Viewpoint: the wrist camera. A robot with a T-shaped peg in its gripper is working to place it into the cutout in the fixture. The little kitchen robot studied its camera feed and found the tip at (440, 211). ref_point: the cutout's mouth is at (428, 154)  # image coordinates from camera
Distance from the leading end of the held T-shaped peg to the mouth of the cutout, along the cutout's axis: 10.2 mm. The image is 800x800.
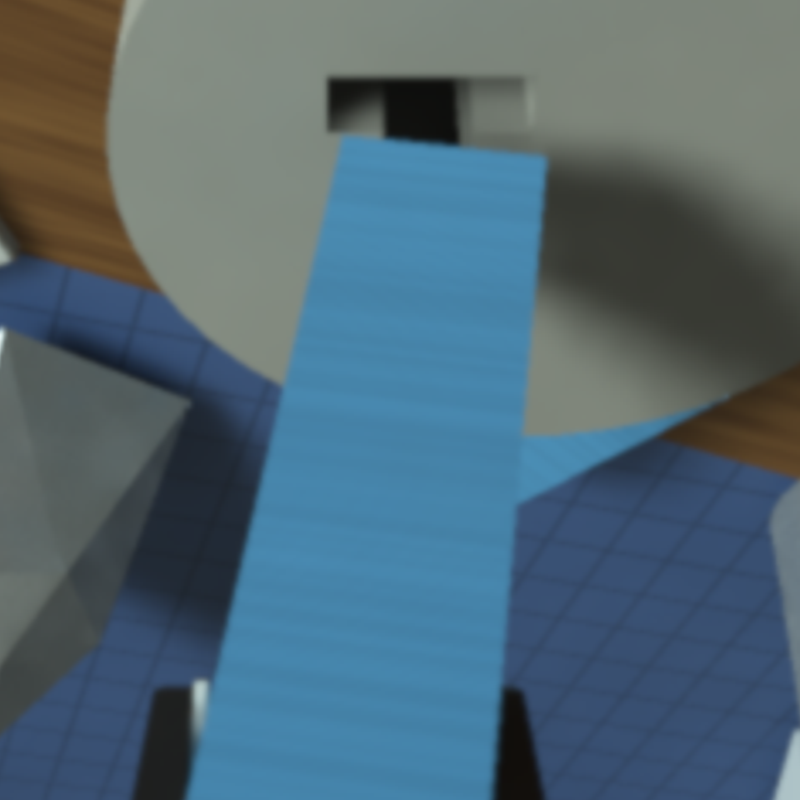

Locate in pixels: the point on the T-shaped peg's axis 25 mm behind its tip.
(412, 391)
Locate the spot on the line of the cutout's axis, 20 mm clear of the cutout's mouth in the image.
(436, 284)
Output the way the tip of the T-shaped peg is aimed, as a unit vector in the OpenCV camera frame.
[0.16, -0.66, 0.73]
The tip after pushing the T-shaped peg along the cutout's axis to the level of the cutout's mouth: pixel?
(436, 148)
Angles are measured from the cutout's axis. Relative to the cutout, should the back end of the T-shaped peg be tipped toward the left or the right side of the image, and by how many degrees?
Toward the right side, 8.9 degrees
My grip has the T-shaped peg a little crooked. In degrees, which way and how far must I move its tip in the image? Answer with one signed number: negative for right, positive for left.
8.9°
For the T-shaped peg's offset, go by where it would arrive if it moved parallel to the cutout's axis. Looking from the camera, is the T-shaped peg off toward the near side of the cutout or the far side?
Near side
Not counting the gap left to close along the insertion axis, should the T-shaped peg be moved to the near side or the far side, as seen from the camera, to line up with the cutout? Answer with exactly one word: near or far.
far
